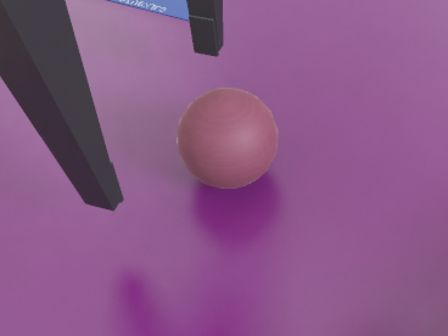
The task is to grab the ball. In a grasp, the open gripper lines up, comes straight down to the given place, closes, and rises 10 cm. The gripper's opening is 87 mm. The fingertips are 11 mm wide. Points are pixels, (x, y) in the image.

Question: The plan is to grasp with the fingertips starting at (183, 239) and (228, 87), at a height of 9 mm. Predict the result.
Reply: It's held firmly, and lifts cleanly.
